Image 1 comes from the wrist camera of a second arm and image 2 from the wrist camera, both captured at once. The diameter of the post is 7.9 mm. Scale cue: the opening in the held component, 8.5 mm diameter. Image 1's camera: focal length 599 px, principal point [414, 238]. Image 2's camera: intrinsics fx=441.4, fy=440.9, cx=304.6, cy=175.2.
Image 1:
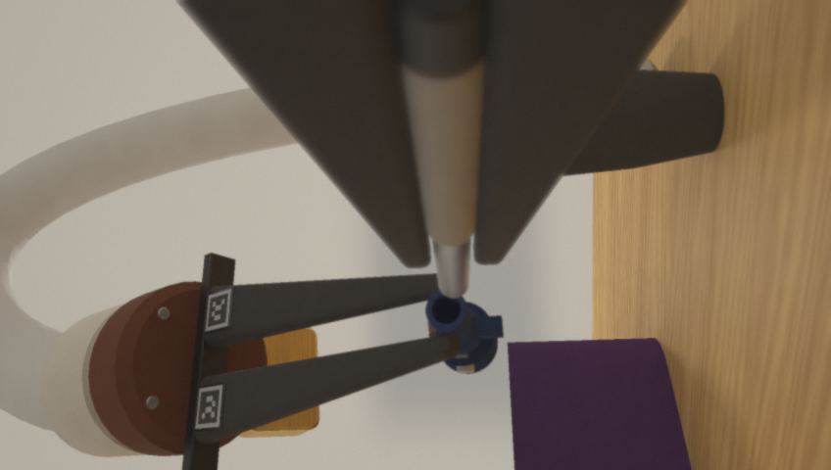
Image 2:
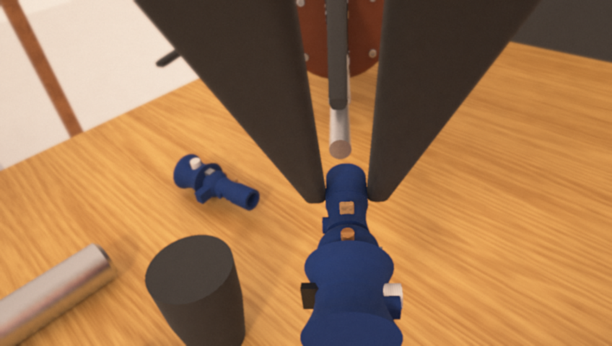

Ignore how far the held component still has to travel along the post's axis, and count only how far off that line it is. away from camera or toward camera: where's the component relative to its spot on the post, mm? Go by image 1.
toward camera, 2 mm
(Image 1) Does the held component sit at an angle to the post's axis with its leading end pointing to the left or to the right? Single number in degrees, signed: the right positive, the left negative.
-7
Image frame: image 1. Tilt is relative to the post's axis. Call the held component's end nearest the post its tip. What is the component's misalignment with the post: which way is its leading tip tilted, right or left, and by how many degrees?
Left, 7 degrees
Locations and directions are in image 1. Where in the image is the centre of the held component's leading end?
[446, 309]
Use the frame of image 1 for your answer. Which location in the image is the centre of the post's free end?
[453, 283]
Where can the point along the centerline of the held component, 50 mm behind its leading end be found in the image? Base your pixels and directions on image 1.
[466, 341]
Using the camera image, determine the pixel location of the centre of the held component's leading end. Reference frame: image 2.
[345, 177]
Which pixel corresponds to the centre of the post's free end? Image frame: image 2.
[340, 149]
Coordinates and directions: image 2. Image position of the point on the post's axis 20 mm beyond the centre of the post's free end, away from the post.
[340, 183]
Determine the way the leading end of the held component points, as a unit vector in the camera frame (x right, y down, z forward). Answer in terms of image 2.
[0.05, -0.66, 0.75]
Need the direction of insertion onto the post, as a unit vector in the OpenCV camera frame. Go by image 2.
[0.06, -0.57, 0.82]
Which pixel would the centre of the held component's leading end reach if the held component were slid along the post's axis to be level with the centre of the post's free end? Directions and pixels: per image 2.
[344, 143]
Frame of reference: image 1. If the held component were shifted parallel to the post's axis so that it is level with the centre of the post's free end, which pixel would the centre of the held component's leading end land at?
[443, 289]
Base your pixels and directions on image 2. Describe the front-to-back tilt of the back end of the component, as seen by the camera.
Leaning away from the camera
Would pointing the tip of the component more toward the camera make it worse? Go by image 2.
Yes
